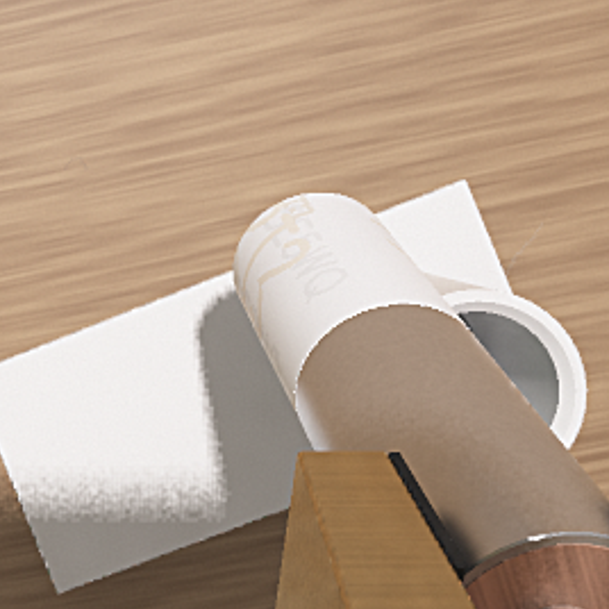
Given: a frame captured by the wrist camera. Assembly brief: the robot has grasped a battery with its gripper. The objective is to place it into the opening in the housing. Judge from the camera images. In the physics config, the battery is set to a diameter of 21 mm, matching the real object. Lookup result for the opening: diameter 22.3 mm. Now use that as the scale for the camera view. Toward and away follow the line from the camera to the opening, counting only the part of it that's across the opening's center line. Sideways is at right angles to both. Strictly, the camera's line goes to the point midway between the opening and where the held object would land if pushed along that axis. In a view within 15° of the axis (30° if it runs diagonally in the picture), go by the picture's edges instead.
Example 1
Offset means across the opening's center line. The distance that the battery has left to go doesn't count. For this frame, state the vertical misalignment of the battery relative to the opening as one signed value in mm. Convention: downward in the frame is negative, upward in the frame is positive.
+7.1 mm
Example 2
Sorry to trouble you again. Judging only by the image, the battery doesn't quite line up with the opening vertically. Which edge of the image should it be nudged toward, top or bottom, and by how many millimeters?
Bottom, 7.1 mm
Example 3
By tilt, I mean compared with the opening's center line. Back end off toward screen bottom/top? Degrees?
Toward screen bottom, 18°
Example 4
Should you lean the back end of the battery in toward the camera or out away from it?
toward
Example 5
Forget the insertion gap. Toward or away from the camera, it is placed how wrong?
Too much toward the camera
